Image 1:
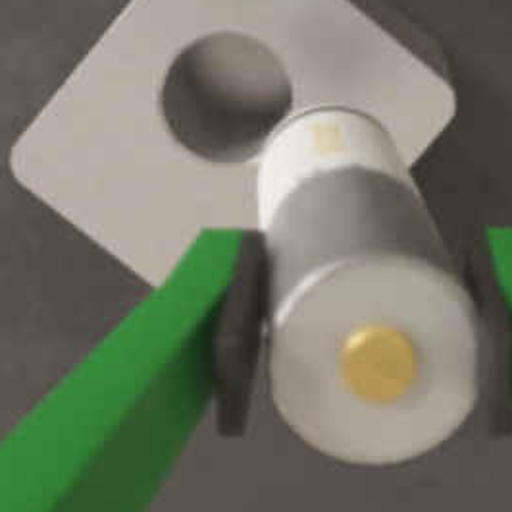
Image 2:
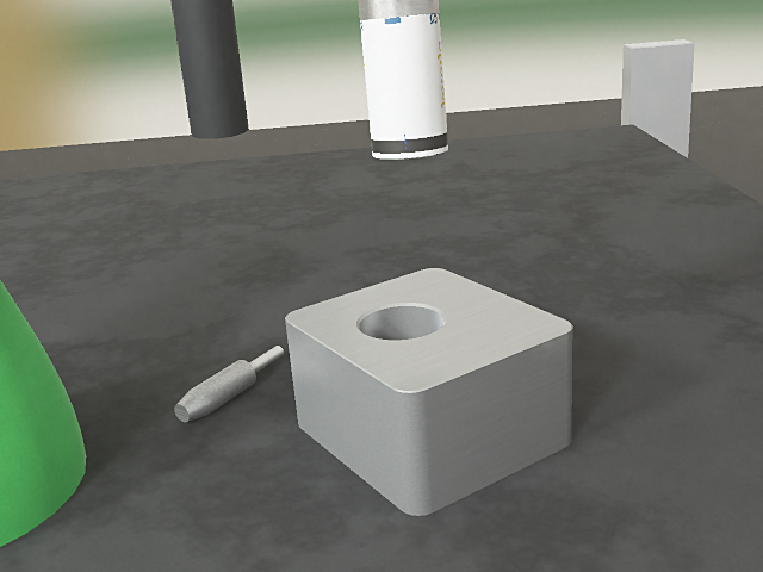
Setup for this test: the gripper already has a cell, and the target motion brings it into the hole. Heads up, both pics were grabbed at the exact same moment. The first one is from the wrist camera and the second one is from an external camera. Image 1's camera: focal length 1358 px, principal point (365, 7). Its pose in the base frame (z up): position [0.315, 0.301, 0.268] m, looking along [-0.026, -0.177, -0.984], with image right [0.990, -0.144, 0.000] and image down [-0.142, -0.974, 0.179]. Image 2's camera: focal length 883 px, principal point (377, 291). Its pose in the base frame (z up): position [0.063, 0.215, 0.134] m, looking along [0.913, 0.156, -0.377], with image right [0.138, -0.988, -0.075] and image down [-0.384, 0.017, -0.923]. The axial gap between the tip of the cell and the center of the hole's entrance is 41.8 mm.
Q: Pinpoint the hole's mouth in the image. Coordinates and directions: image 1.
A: (226, 100)

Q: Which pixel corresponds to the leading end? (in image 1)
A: (330, 174)

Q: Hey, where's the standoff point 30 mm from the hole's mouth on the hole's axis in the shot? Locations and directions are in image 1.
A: (207, 148)

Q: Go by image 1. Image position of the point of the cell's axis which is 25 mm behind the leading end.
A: (343, 224)

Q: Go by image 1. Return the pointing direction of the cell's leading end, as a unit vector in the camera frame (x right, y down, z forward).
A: [-0.09, -0.13, 0.99]

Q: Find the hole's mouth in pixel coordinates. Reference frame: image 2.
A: (401, 320)

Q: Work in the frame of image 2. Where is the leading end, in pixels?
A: (410, 153)

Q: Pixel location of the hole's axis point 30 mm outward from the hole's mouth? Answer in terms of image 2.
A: (393, 216)

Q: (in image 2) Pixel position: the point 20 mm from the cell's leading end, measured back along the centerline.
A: (404, 79)

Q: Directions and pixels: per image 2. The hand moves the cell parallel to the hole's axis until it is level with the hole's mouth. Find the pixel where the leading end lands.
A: (419, 293)

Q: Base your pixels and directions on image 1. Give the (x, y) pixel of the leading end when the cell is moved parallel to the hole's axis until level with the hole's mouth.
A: (336, 103)

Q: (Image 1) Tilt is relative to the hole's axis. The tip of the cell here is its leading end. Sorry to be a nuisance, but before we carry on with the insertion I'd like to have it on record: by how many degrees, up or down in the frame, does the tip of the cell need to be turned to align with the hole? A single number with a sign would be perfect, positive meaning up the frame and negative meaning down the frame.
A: +2.5°

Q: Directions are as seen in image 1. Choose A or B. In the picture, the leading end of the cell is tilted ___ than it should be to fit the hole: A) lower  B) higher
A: A

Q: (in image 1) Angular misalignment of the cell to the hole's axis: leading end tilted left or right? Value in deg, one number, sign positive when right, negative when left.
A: -5.3

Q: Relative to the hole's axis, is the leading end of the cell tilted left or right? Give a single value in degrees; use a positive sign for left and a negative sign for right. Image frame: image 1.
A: 5.3

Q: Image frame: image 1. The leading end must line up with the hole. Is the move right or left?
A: left

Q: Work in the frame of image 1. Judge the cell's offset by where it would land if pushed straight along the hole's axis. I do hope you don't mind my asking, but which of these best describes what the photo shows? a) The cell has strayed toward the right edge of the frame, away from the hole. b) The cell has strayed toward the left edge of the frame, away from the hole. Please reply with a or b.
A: a
